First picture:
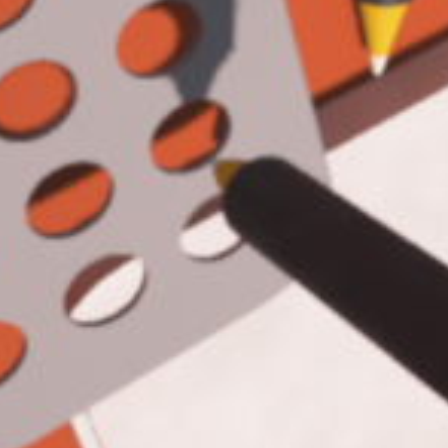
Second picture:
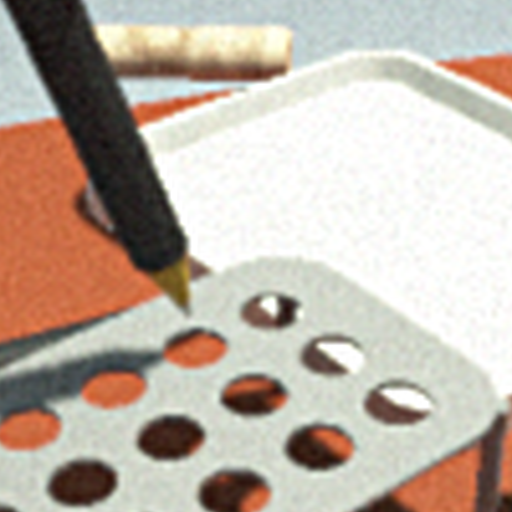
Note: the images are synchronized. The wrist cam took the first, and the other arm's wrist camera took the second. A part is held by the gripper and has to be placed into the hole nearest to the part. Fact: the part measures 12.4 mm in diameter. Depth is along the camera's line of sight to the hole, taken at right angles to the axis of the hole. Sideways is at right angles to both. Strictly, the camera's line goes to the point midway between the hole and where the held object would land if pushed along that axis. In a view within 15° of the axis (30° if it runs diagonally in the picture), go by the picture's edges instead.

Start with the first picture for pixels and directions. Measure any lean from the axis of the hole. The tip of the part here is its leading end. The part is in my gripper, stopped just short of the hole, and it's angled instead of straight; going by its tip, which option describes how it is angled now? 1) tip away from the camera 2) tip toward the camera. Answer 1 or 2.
1
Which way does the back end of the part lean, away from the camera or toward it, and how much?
Toward the camera, 15.8 degrees.
